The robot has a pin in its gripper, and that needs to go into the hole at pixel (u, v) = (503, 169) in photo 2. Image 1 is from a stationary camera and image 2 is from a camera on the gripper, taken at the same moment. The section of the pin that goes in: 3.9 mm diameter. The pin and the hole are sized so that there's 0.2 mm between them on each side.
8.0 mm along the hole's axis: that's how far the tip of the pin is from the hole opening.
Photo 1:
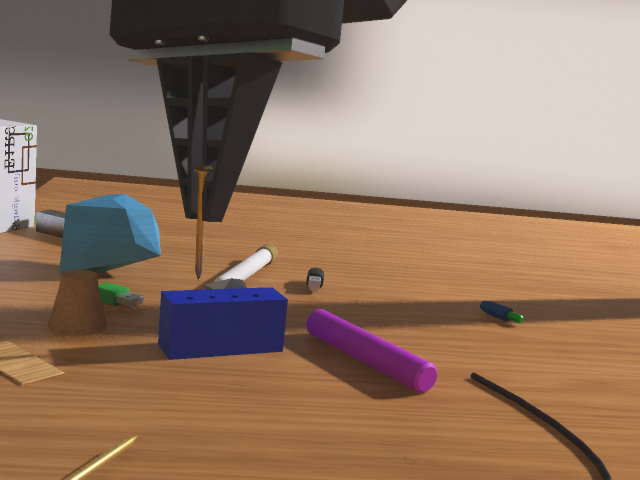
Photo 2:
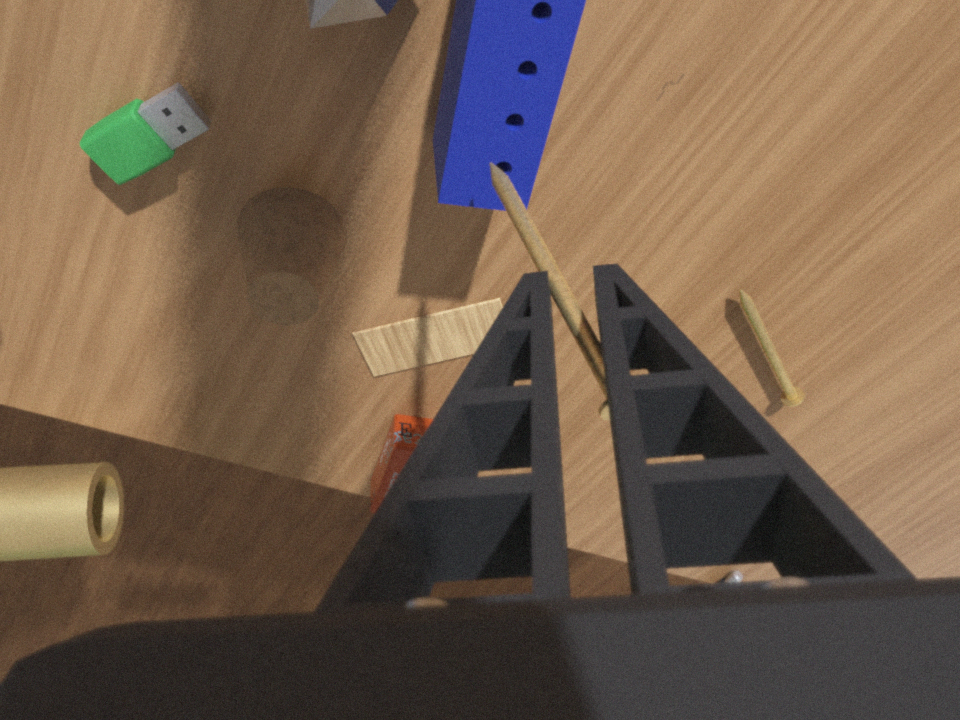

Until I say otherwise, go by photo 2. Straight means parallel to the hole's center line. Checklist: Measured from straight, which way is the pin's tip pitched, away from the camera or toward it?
The tip is pitched 13° toward the camera.
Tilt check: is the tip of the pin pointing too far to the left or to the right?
left
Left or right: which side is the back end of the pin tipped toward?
Right
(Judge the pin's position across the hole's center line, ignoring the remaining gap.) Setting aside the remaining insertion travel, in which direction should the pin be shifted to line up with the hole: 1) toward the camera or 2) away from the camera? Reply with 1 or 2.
2
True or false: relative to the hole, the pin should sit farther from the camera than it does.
True
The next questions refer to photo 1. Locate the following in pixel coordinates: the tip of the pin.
(198, 280)
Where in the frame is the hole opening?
(189, 298)
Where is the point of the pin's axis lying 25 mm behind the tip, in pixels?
(200, 240)
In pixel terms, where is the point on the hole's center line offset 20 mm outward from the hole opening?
(192, 261)
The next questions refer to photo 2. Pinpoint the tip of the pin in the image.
(490, 163)
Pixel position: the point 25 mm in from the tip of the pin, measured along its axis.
(533, 242)
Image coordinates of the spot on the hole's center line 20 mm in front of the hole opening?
(513, 218)
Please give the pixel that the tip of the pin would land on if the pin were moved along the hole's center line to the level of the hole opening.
(487, 144)
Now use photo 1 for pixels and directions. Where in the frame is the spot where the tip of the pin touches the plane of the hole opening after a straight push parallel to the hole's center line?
(197, 294)
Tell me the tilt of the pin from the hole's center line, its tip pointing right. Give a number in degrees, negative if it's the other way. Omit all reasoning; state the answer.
2
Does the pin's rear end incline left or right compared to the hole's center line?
Left
